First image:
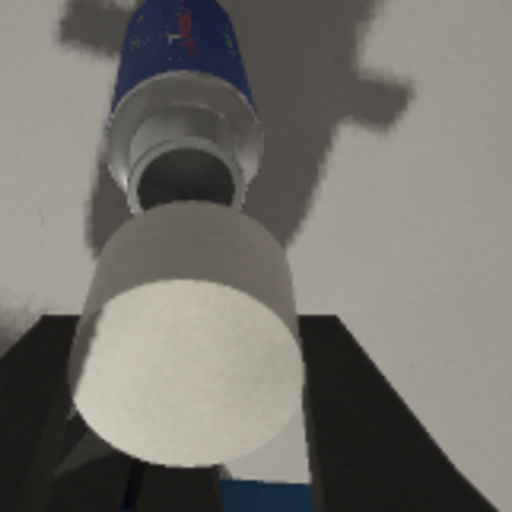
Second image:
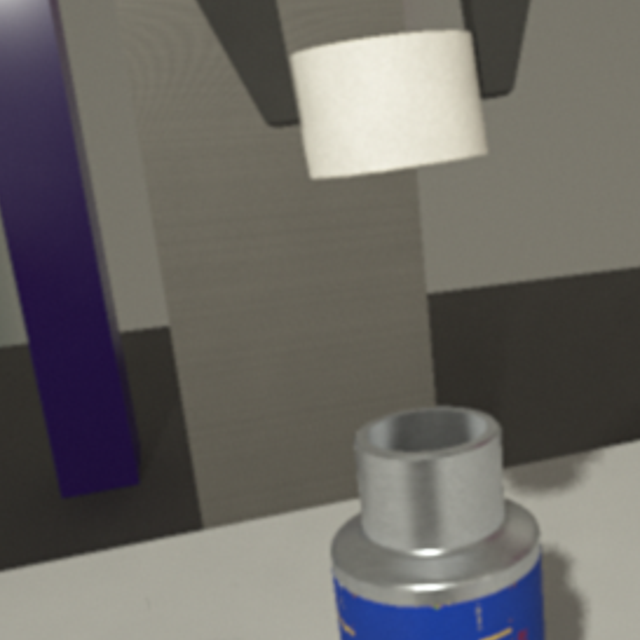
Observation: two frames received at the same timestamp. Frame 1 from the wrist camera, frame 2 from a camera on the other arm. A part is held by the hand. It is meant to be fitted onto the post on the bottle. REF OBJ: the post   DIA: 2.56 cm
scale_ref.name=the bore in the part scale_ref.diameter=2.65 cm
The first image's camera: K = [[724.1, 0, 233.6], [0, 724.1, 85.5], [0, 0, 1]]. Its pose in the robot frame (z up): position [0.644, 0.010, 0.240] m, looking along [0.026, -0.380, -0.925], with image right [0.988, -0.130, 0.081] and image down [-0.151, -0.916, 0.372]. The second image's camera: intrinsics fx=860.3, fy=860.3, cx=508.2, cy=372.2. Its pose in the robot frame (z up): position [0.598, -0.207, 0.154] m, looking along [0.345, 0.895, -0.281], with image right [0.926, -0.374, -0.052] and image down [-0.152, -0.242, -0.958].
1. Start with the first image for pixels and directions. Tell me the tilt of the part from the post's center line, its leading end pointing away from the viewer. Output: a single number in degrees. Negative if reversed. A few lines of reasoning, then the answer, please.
Leading end at (193, 286)
10 mm back along its center line: (190, 330)
If it were straight, that would be at (195, 331)
The difference has a component of 1.1 px toward the viewer
At about 5.7 px/mm, that's 1.1 / 5.7 = 0.2 mm
Its rear end leans asin(0.2 / 10) = 1° that way, so its leading end points away from the viewer
Answer: 1
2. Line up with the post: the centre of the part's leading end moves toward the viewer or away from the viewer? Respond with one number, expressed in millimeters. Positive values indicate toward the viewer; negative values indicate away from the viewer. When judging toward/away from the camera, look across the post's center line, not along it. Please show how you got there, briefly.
The first image: leading end at (193, 286), post at (186, 191)
The second image: leading end at (400, 165), post at (427, 429)
Let g be the gap along the axis, d the offset away from the first image's camera, and s the offset to the right in the first image
s ≈ 0.6 mm
In the first image it looks 14.5 mm out along the axis: 0.5 g + 0.87 d = 14.5
In the second image it looks 45.3 mm out along the axis: 0.94 g - 0.33 d + 0.05 s = 45.3
Solving: g = 44.9 mm, d = -9.2 mm
Answer: -9.2
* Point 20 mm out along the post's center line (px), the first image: (188, 244)
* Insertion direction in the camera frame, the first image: [-0.08, -0.37, 0.92]
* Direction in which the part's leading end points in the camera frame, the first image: [0.00, -0.36, 0.93]
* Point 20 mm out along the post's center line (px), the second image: (417, 318)
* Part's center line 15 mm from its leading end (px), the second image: (384, 74)
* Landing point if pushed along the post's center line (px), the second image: (421, 413)
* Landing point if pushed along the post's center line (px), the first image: (187, 153)
